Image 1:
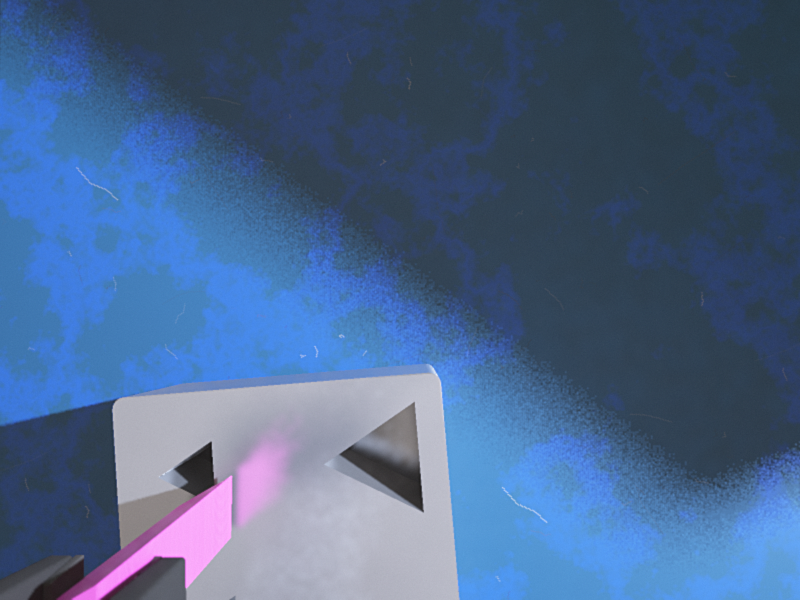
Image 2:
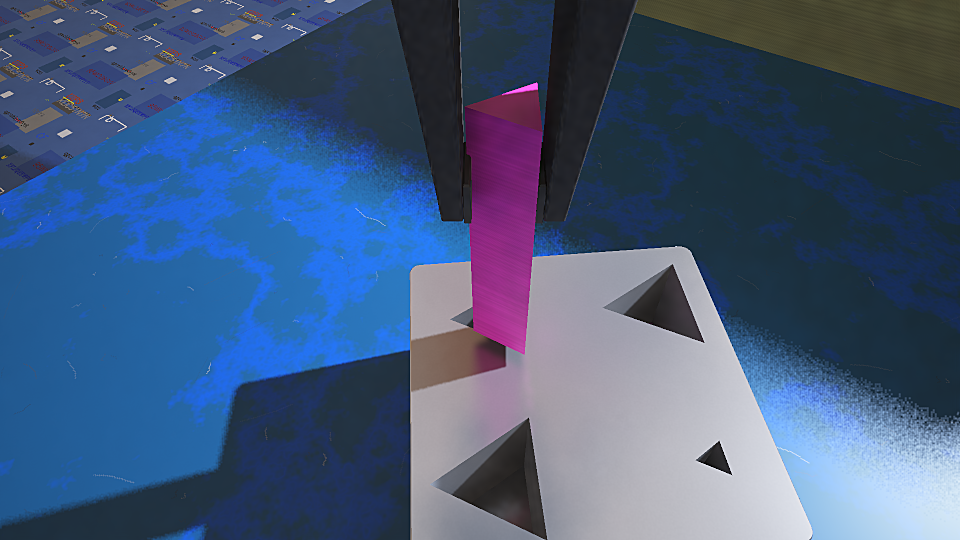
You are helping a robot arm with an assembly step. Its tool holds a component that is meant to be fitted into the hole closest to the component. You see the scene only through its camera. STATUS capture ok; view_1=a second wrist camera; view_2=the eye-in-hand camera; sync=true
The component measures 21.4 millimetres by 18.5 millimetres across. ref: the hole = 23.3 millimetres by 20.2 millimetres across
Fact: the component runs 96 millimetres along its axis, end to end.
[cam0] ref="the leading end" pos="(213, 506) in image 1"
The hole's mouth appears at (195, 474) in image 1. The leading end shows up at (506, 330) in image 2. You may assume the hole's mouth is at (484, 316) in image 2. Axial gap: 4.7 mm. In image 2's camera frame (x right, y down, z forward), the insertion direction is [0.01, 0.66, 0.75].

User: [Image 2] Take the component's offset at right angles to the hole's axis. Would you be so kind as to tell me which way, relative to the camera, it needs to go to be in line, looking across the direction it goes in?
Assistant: Away from the camera

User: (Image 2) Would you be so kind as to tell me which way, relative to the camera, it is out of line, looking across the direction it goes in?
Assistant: Toward the camera

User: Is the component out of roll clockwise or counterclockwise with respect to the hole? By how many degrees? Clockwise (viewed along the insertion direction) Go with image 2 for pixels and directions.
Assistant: Clockwise, 5.1°

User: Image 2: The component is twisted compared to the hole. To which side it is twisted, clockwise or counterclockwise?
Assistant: Clockwise

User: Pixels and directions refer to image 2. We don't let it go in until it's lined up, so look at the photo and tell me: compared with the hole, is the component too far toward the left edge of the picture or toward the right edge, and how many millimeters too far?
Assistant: Toward the right edge, 8.6 mm
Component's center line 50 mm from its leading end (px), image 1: (156, 557)
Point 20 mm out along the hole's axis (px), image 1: (174, 488)
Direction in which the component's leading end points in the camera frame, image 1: [0.02, 0.05, 1.00]
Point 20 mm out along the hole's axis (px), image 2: (483, 284)
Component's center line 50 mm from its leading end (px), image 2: (510, 236)
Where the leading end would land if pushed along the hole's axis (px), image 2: (506, 337)
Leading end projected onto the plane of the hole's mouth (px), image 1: (217, 502)

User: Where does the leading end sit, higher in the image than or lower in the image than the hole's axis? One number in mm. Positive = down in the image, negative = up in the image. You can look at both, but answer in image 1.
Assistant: 9.9
